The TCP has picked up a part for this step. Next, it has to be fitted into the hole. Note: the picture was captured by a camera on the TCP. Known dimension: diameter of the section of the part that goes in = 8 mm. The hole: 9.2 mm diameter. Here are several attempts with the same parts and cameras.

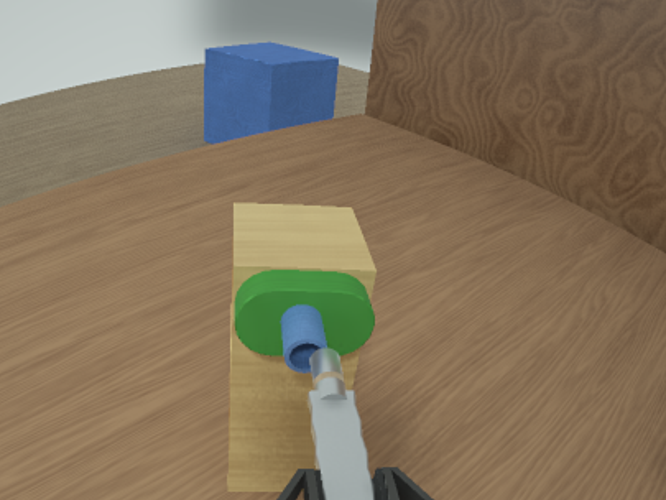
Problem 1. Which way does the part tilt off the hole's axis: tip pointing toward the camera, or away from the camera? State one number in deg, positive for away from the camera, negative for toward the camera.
0
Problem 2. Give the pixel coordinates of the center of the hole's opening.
(306, 356)

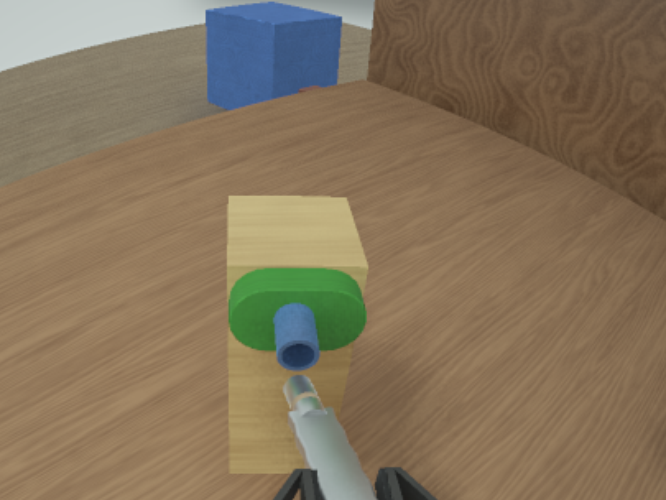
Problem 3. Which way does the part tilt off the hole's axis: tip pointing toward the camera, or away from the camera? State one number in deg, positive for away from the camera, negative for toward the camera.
15
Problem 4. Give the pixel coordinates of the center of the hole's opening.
(298, 355)

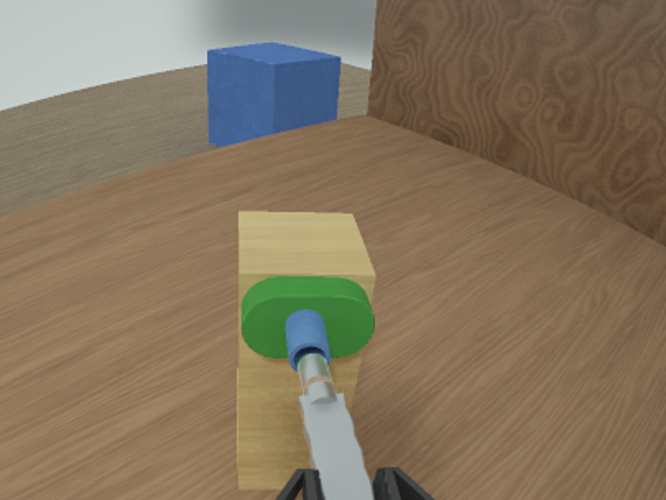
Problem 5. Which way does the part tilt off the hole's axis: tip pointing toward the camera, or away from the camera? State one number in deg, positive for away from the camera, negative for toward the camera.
2
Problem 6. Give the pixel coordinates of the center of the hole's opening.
(309, 358)

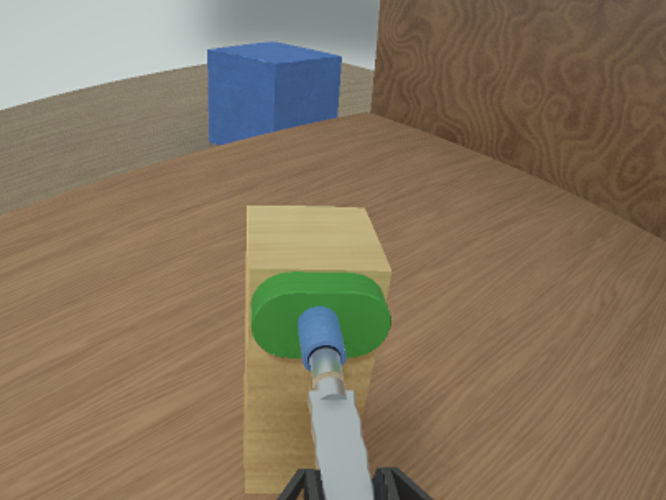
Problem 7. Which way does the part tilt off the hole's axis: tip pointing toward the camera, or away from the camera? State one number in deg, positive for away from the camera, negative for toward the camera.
0
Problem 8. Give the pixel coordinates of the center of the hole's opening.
(324, 358)

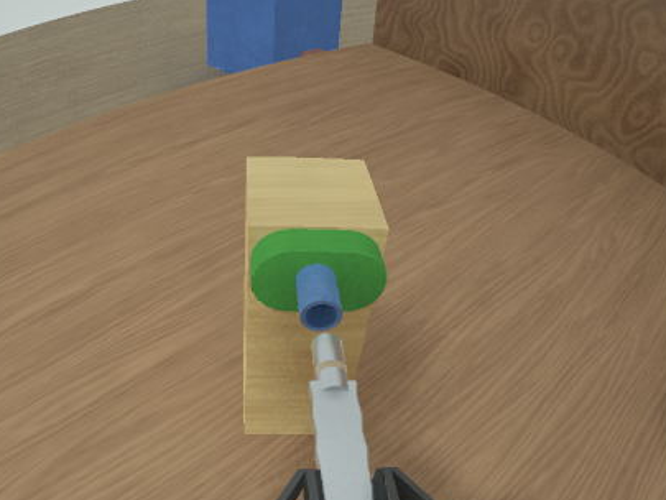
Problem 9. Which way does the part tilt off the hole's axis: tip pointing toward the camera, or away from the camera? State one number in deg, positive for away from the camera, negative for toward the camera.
0
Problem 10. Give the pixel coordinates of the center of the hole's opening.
(321, 316)
